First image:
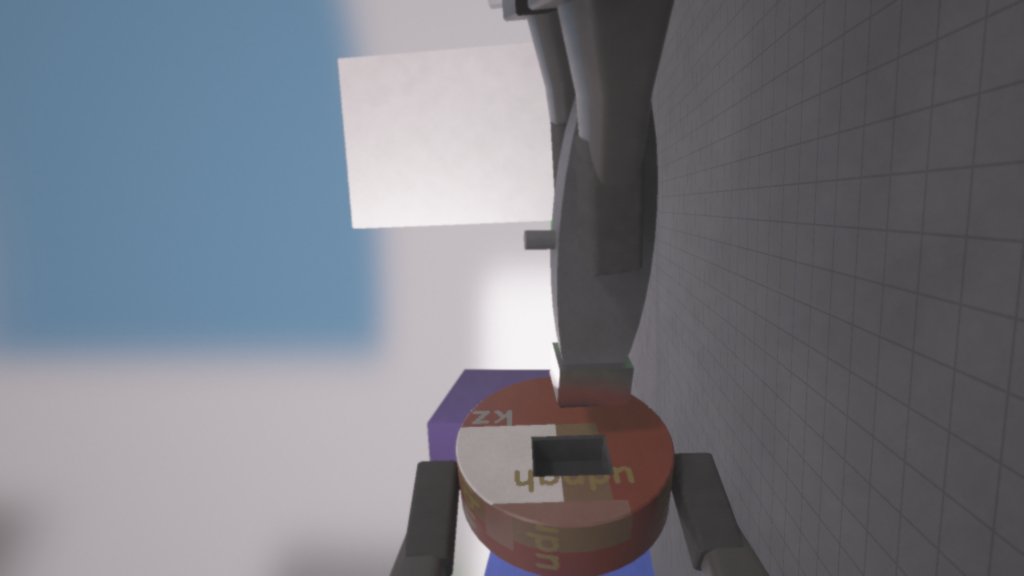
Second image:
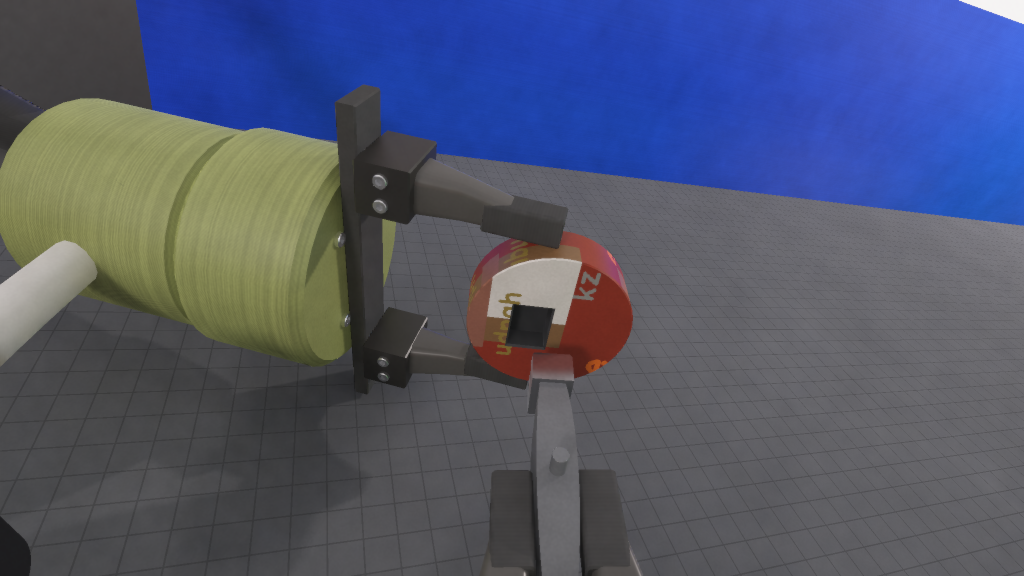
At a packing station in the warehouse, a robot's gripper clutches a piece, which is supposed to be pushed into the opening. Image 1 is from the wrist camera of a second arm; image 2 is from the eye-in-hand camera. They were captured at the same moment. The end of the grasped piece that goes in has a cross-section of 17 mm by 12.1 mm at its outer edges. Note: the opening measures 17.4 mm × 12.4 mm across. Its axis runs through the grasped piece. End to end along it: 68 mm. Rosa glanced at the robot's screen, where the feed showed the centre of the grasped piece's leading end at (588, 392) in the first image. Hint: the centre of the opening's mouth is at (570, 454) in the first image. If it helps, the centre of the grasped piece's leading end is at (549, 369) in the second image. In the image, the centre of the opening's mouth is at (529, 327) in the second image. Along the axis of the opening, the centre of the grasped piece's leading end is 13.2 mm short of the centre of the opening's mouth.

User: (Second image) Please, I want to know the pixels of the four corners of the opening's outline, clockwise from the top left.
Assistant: (514, 305), (553, 309), (543, 348), (507, 344)

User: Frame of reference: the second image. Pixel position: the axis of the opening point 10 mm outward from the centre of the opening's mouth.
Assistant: (530, 349)

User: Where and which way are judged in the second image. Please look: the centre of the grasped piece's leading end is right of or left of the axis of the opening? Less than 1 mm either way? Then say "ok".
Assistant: Right

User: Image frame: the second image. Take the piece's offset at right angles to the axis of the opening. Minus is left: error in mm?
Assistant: 5.7 mm

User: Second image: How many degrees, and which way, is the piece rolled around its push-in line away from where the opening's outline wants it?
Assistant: 4.2° counterclockwise.

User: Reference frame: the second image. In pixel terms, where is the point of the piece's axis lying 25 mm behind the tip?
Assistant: (551, 439)

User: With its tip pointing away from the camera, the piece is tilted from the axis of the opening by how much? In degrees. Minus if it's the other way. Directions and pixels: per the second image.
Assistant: -2.3

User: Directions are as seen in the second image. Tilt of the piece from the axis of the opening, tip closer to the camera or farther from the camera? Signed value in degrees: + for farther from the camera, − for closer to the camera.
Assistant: -2.3

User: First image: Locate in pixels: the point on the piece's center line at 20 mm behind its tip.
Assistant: (593, 320)

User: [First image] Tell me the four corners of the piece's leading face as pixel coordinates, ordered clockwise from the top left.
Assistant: (553, 380), (613, 378), (624, 405), (560, 407)

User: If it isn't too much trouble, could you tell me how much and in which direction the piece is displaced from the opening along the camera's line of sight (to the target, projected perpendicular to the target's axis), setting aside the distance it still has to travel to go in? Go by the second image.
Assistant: 6.1 mm away from the camera

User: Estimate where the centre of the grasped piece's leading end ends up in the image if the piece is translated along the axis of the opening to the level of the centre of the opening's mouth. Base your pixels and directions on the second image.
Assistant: (547, 340)

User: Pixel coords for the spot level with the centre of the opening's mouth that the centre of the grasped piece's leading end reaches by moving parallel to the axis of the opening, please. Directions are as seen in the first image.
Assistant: (586, 435)

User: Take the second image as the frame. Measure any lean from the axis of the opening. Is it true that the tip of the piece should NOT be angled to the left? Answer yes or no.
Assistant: no

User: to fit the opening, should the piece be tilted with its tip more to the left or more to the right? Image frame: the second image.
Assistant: left

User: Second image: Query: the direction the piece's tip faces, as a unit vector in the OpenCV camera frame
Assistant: [0.03, -0.65, 0.76]

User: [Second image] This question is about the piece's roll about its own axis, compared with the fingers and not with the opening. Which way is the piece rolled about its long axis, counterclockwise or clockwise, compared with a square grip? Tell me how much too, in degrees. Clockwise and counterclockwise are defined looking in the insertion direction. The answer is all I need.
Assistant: 4.4 degrees clockwise

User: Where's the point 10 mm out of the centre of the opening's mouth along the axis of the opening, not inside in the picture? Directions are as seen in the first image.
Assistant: (570, 421)

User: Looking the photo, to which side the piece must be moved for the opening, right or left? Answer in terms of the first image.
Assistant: Left
